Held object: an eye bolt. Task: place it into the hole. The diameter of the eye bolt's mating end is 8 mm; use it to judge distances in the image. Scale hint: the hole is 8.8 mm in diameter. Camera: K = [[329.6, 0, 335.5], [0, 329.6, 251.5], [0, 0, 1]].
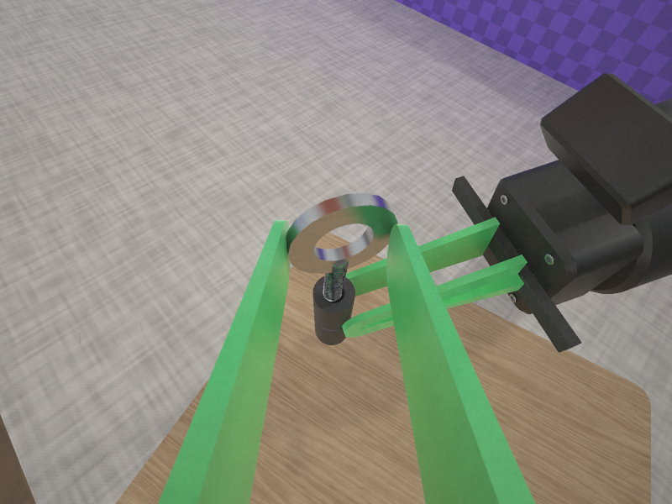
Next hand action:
Swing the eye bolt's back end 3 deg to the left, pivoting on its tip. Move the eye bolt 1 mm to the right and 2 mm away from the viewer. Then push it straight in.
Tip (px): x=332, y=293
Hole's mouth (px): x=334, y=292
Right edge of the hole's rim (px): x=344, y=293
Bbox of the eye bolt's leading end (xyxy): [323, 285, 341, 301]
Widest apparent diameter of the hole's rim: 21 px
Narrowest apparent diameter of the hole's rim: 19 px
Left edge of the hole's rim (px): x=323, y=292
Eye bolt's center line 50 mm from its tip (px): x=345, y=219
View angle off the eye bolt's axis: 26 deg
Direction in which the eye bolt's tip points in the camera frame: [-0.08, 0.53, 0.84]
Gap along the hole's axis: 3 mm
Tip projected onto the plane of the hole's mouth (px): x=331, y=296
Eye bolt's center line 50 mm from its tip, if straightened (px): x=336, y=219
